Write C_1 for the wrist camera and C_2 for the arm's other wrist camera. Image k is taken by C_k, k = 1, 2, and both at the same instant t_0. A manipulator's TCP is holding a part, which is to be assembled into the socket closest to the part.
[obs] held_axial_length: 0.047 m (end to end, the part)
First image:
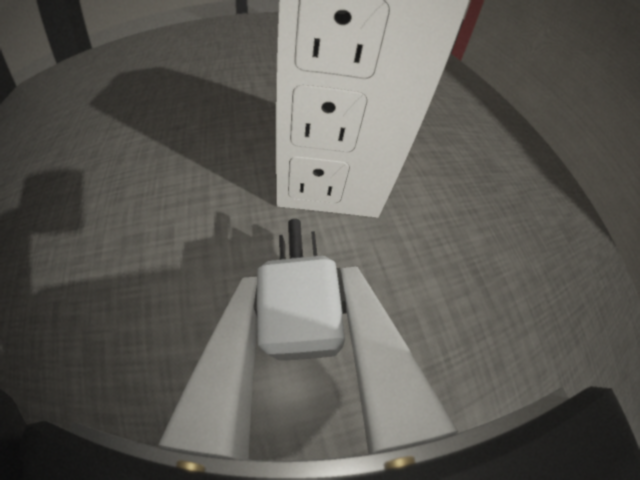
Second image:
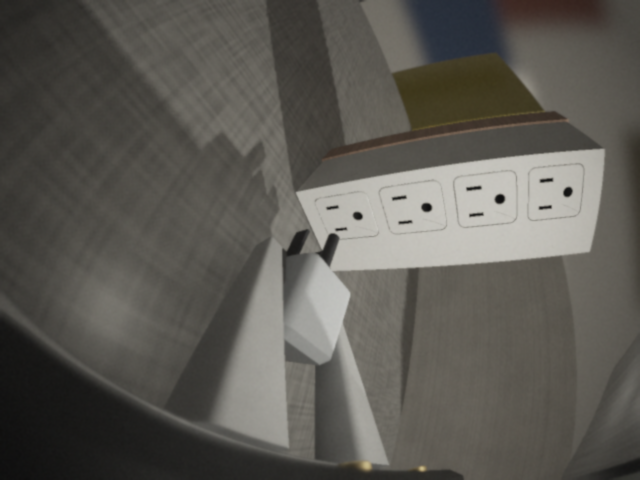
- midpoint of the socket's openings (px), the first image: x=317, y=181
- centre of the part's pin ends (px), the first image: x=296, y=229
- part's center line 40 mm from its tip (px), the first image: x=303, y=333
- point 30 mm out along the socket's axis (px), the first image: x=312, y=240
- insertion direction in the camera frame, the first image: [0.06, -0.85, 0.53]
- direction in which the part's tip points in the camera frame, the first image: [-0.08, -0.85, 0.52]
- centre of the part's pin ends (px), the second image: x=322, y=239
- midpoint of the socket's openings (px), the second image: x=346, y=217
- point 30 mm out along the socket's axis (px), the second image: x=325, y=258
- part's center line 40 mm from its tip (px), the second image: x=285, y=329
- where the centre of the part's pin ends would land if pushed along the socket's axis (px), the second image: x=341, y=205
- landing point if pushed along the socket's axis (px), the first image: x=301, y=180
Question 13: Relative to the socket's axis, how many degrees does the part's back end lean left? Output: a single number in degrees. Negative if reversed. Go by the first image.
-8
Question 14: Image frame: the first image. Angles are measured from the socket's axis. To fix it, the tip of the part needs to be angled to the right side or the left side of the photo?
It needs to be angled to the right side.
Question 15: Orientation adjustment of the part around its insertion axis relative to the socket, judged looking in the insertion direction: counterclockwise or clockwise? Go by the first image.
clockwise
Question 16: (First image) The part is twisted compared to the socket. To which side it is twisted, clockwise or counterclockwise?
Counterclockwise
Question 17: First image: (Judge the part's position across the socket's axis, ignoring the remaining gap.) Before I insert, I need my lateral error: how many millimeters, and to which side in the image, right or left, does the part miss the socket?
6.6 mm, left
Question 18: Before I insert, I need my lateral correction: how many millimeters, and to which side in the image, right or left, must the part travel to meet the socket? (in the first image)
6.6 mm, right
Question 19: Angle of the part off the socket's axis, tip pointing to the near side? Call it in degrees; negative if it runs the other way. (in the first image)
0
